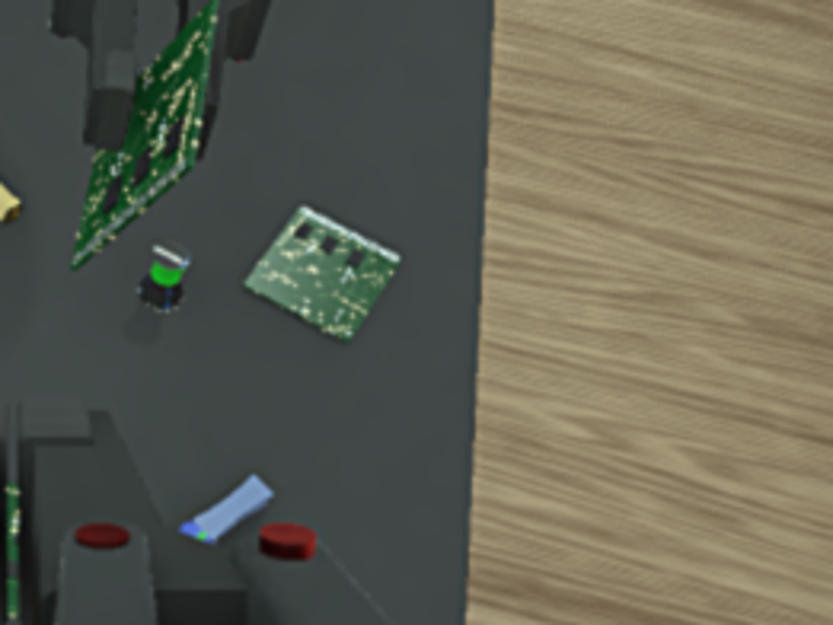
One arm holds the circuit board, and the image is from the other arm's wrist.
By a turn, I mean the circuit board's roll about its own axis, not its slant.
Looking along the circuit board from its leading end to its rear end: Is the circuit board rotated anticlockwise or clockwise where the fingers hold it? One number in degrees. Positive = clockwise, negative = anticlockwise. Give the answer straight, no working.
+25
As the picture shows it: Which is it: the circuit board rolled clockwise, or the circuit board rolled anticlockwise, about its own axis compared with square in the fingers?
clockwise
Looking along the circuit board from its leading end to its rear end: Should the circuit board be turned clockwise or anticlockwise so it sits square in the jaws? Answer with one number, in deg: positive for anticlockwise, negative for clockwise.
+25
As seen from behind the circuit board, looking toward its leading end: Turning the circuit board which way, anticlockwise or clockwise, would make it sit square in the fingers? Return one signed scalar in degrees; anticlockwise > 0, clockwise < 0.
-25
